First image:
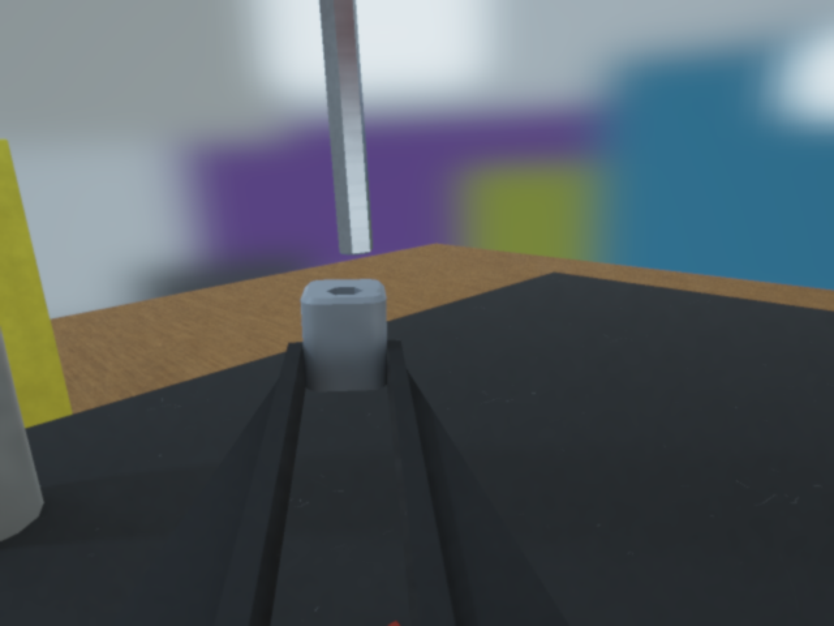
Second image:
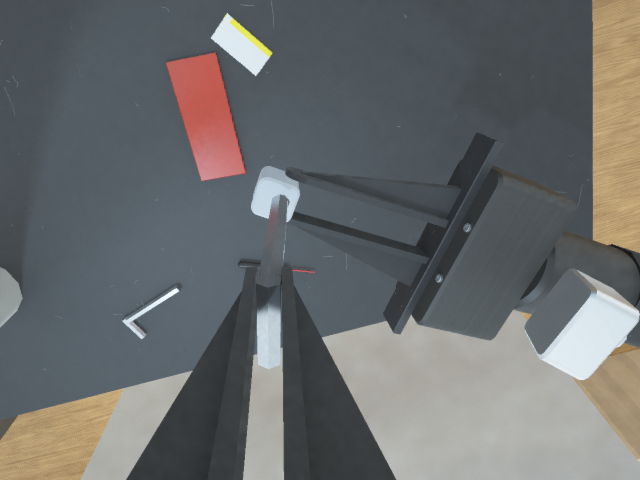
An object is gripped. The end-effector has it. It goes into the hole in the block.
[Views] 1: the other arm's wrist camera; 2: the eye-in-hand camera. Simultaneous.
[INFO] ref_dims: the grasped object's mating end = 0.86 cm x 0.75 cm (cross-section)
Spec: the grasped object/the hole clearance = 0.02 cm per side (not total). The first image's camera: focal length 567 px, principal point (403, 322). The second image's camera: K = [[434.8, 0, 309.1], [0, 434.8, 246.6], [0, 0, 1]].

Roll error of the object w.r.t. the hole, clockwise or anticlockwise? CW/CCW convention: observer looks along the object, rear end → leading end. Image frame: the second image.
anticlockwise

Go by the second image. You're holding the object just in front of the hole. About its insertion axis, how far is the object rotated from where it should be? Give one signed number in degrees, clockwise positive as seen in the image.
-19°

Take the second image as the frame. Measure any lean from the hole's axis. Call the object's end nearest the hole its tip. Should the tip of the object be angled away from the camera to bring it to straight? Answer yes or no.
yes

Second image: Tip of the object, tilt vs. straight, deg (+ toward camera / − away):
2°

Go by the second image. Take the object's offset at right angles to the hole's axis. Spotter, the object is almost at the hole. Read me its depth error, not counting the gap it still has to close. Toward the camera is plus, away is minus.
+3 mm

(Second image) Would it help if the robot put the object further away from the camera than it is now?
Yes

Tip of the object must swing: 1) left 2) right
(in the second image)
1

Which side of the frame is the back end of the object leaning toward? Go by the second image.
Left
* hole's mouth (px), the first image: (344, 290)
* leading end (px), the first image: (356, 252)
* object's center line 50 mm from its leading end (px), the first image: (339, 26)
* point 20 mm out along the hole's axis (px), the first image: (342, 208)
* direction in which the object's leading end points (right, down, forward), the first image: [0.05, 0.96, 0.28]
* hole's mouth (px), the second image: (281, 202)
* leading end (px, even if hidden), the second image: (280, 202)
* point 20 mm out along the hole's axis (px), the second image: (280, 216)
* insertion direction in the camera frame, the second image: [-0.05, -0.41, 0.91]
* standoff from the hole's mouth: 9 mm
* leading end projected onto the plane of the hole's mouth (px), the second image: (280, 196)
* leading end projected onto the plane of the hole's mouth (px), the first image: (357, 289)
